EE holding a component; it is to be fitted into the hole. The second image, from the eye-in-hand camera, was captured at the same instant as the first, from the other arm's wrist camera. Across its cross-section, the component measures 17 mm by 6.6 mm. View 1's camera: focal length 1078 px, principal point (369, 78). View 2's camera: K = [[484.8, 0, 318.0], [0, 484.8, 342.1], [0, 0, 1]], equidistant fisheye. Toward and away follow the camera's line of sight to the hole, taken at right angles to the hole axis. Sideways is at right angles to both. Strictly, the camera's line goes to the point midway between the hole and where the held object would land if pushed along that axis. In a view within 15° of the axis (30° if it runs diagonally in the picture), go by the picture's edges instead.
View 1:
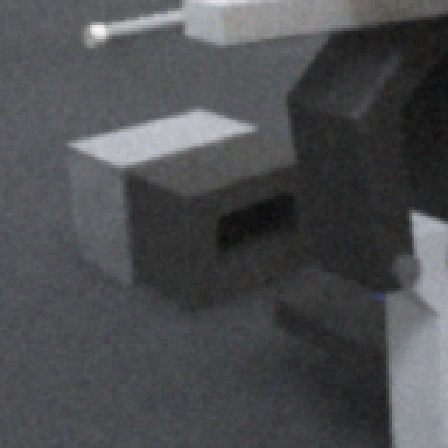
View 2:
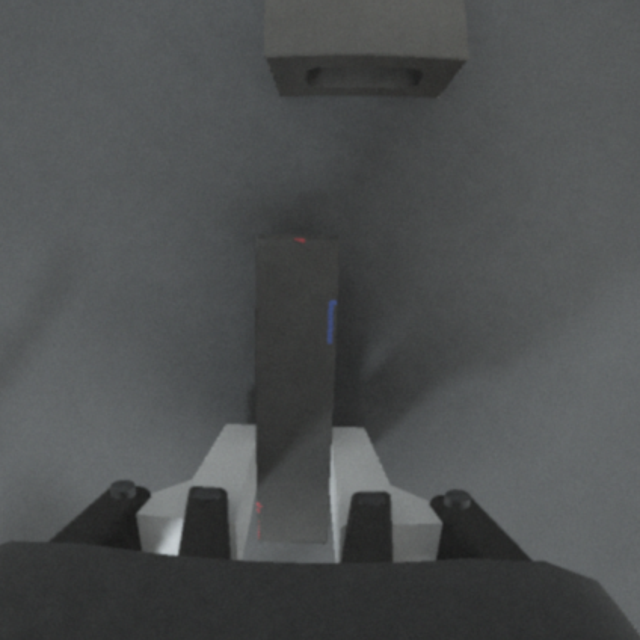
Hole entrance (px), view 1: (258, 230)
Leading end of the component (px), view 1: (305, 298)
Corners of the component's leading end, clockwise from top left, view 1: (273, 296), (336, 275), (336, 300), (274, 322)
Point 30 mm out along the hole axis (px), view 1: (343, 266)
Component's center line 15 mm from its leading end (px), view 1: (352, 323)
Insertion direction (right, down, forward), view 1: [-0.69, -0.16, 0.71]
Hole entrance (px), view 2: (363, 77)
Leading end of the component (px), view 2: (298, 235)
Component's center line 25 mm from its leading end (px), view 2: (295, 351)
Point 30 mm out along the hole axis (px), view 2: (366, 215)
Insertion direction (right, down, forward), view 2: [-0.01, -0.98, -0.21]
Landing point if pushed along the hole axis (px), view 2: (296, 80)
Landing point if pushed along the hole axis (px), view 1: (209, 252)
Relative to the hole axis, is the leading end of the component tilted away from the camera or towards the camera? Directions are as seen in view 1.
Away
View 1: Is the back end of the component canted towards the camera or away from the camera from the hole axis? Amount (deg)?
Towards, 2 degrees
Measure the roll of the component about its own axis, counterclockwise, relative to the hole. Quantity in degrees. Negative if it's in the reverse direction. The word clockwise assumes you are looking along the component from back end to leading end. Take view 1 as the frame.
-3
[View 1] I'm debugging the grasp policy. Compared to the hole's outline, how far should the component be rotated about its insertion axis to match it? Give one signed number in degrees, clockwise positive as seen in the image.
-3°
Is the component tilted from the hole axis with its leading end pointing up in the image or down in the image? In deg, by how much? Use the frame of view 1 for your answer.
Up, 1 degree
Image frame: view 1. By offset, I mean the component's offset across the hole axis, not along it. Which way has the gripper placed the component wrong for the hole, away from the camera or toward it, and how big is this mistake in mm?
Toward the camera, 10.8 mm.
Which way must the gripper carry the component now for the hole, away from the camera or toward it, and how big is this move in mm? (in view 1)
Away from the camera, 10.8 mm.
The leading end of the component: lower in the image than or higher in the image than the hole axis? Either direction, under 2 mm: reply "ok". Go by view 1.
Lower
